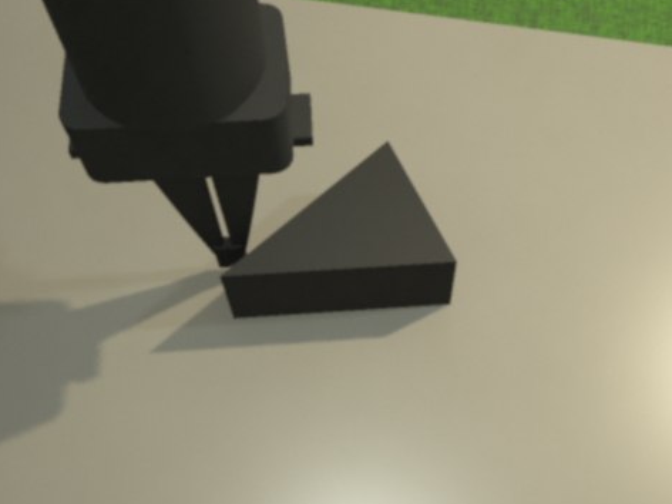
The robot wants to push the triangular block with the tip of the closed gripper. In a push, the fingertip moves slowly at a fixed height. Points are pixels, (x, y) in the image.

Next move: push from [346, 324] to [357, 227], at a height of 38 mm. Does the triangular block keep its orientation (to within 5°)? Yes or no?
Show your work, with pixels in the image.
In the image, it goes mostly up.
The center of mass is at [357, 247]. Projected to the push's height, it's at [356, 230].
The push's line passes through the center of mass.
Pushing up, through the center of mass, slides it with almost no turn.
Answer: Yes
